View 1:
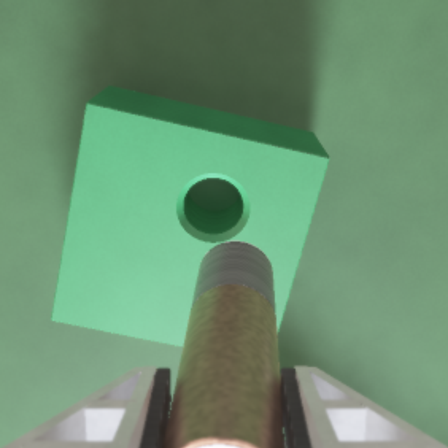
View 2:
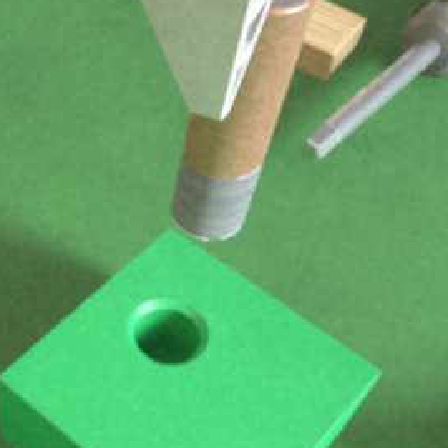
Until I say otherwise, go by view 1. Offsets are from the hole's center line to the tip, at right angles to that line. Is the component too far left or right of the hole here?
right

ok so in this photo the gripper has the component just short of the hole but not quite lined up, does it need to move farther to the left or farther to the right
farther to the left

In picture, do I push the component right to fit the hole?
No

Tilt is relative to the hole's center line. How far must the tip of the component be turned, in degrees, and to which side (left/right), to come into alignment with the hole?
3 degrees, left

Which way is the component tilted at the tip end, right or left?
Right

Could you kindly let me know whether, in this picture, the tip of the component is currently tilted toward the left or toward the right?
The tip is tilted toward the right.
